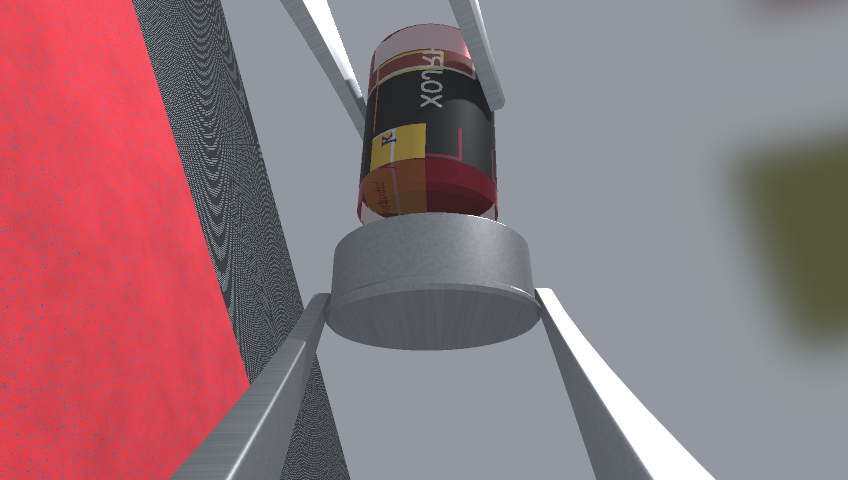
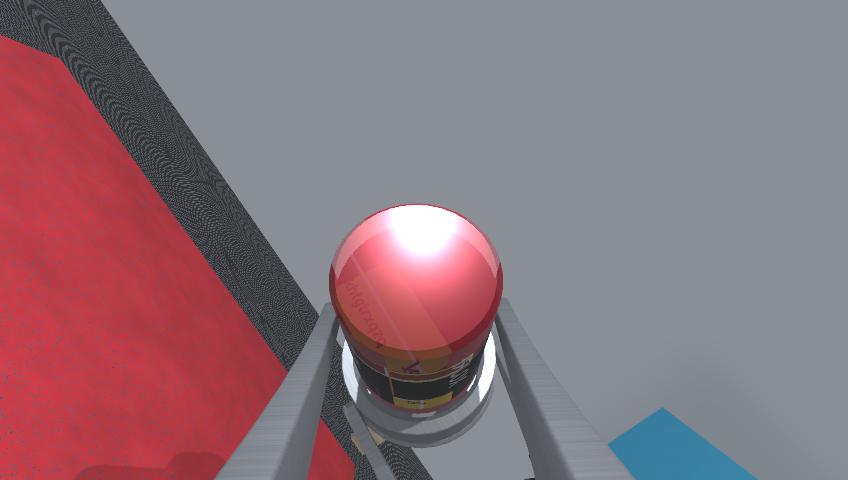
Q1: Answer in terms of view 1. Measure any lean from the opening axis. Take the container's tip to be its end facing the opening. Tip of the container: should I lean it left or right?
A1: Right.
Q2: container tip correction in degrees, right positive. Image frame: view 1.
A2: 2
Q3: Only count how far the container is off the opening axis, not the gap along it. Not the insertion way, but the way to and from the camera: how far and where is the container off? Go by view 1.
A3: 3.5 mm too close to the camera
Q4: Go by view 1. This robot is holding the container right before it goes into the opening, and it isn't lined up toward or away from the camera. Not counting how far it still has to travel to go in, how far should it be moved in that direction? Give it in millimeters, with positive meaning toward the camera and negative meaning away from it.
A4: -3.5 mm
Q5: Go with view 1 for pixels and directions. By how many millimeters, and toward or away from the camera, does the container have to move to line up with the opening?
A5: 3.5 mm away from the camera.
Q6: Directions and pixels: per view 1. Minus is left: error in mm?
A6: -1.3 mm
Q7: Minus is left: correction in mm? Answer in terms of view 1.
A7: 1.3 mm
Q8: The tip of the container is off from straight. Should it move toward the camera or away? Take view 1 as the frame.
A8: toward
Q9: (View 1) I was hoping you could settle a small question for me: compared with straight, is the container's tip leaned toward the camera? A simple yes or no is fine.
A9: No
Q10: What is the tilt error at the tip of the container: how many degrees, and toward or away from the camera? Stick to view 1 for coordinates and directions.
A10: 2° away from the camera
